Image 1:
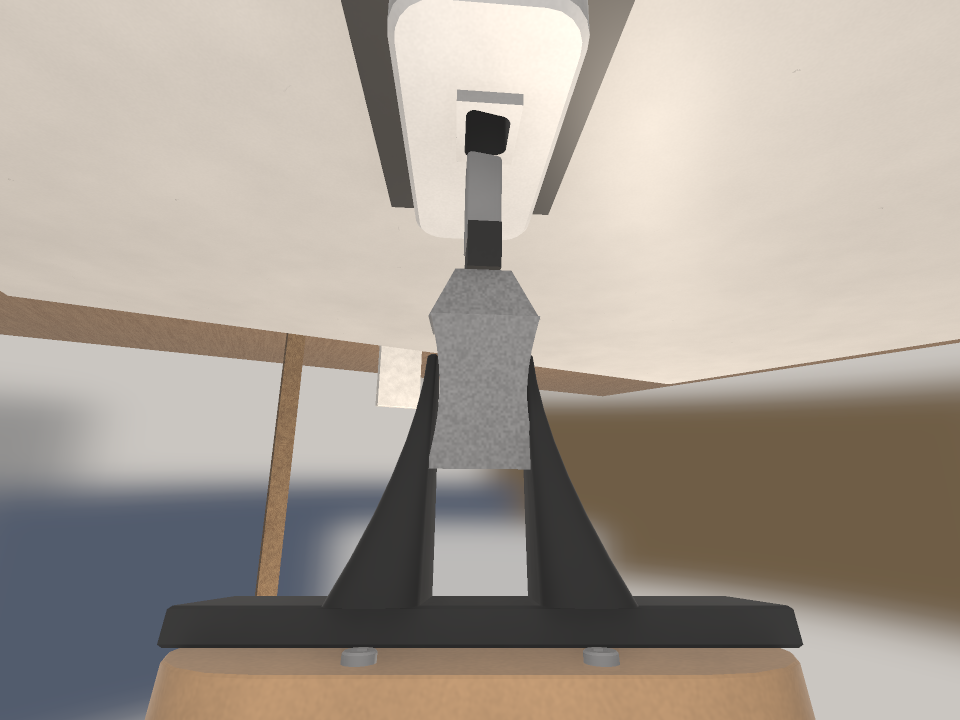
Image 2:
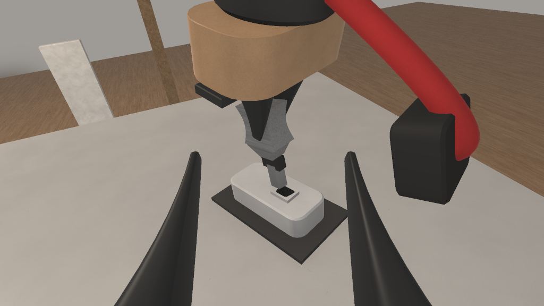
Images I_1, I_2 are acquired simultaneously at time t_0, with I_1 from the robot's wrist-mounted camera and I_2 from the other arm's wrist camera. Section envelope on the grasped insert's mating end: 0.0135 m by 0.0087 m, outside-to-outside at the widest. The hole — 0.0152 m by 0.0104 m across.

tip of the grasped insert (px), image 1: (483, 166)
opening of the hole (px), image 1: (486, 136)
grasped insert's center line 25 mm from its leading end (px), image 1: (481, 261)
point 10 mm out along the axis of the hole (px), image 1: (486, 172)
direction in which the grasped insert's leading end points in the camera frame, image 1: [0.02, -1.00, 0.09]
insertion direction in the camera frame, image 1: [0.02, -0.98, 0.22]
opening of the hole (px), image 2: (284, 191)
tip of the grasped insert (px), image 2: (278, 184)
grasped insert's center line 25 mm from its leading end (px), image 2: (273, 159)
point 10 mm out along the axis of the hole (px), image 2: (283, 181)
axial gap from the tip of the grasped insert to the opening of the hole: 3 mm
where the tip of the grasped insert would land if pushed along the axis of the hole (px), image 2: (279, 187)
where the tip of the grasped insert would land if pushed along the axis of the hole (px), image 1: (483, 155)
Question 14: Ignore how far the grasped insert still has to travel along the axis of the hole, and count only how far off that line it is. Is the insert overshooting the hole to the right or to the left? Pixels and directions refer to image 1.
left
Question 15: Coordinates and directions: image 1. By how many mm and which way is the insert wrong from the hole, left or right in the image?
1 mm left
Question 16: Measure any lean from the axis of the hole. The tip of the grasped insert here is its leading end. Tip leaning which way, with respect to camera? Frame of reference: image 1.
Toward the camera.
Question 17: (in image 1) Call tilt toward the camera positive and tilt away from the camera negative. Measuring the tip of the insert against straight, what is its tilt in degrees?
+7°
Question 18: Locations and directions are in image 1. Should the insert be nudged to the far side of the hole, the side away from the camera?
No
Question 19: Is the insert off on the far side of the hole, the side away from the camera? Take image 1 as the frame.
Yes
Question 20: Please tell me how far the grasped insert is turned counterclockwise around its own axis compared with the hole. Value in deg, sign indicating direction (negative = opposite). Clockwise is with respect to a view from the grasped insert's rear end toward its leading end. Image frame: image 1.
-1
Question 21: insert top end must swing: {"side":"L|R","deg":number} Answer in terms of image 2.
{"side":"R","deg":5}
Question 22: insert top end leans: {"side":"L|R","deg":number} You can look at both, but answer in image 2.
{"side":"L","deg":5}
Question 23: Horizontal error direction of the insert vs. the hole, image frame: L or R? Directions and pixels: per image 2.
L
